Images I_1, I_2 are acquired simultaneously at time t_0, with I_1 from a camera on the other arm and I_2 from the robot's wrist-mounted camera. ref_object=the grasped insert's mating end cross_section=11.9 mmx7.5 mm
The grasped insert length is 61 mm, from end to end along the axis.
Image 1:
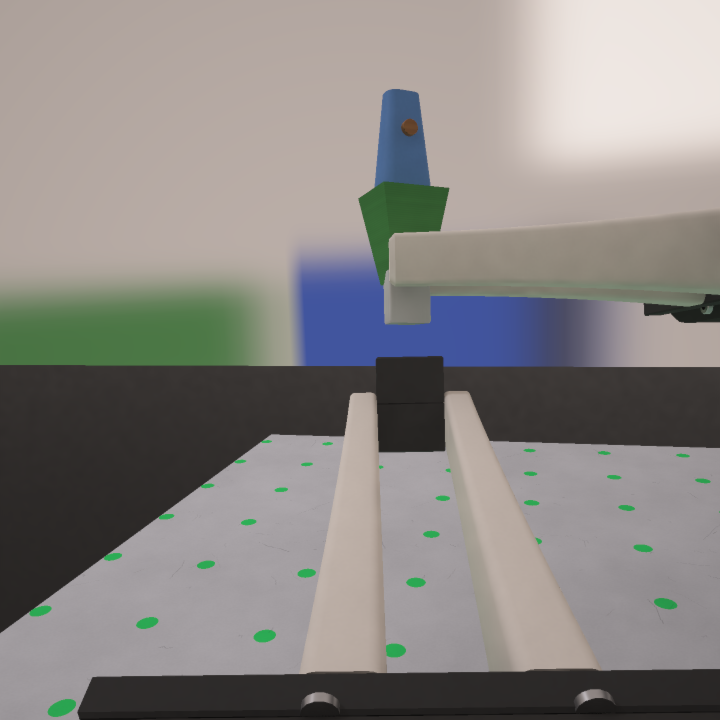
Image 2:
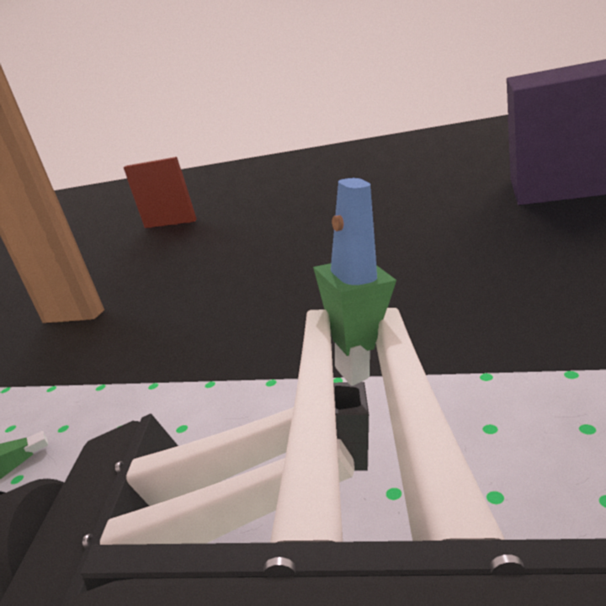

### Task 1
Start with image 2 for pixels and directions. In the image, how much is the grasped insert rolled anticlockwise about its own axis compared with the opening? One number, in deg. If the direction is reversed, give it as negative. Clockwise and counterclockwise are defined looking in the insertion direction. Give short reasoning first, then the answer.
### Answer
Across its tip, its midline runs from [342, 376] to [362, 370]
Matched to the opening, that would run from [341, 373] to [364, 373]
So it's rolled about 23° anticlockwise
Answer: 23

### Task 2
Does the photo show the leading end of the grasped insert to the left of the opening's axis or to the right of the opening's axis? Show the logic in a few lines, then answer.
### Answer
Tip at [352, 373], opening at [347, 397]
Gap along the axis ≈ 8.8 mm
Pushed straight in, it lands at [352, 396]
Its miss has a component of 5.3 px to the right
Scale that way ≈ 3.12 px/mm
Offset = 5.3 / 3.12 = 1.7 mm
Answer: Right

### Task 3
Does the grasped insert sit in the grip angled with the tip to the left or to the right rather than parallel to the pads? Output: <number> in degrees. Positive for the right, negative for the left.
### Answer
0

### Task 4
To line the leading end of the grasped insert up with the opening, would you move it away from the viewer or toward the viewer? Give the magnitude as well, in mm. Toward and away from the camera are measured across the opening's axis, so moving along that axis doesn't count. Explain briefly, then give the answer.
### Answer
Image 2: tip at [352, 373], opening at [347, 397]
Image 1: tip at [405, 323], opening at [408, 357]
Let g be the gap along the axis, d the offset away from image 2's camera, and s the offset to the right in image 2
s ≈ 1.7 mm
In image 2 it looks 7.3 mm out along the axis: 0.79 g + 0.61 d = 7.3
In image 1 it looks -0.5 mm across the axis (right is positive): -1.0 d = -0.5
Solving: g = 8.9 mm, d = 0.5 mm
Answer: 0.5 mm toward

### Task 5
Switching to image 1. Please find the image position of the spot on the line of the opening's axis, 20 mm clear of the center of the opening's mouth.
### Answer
[406, 280]

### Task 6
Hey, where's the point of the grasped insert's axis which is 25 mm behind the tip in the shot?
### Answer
[403, 229]

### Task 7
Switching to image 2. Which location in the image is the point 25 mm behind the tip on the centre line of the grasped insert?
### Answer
[353, 303]

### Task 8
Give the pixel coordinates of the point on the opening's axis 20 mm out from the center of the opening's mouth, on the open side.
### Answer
[347, 344]

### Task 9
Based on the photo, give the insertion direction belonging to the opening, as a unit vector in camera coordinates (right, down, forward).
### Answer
[0.04, 0.89, 0.46]

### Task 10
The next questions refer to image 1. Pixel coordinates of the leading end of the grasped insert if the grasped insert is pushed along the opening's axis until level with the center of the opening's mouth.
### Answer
[406, 357]

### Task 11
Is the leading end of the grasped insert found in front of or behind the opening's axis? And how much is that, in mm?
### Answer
1.7 mm behind

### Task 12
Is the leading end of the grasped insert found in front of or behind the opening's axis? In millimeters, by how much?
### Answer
1.7 mm behind
